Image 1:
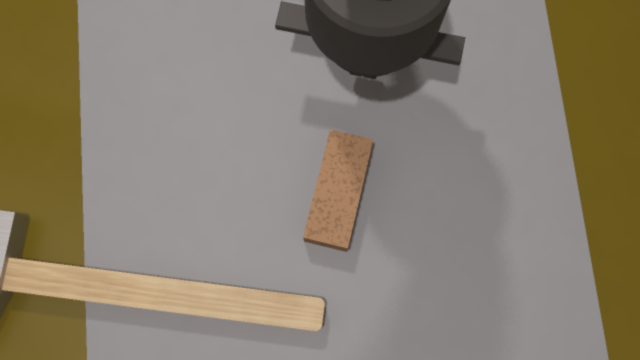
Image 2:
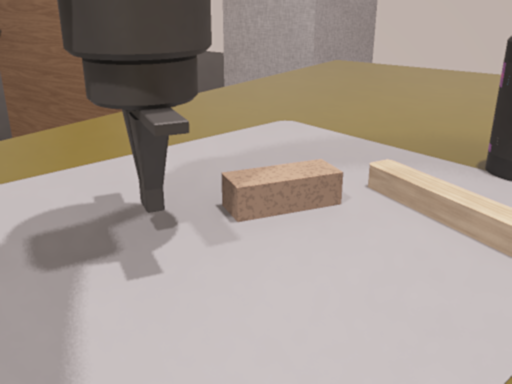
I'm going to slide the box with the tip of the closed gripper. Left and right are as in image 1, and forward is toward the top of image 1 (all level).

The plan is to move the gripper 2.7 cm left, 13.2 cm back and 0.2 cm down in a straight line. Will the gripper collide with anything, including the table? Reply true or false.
true
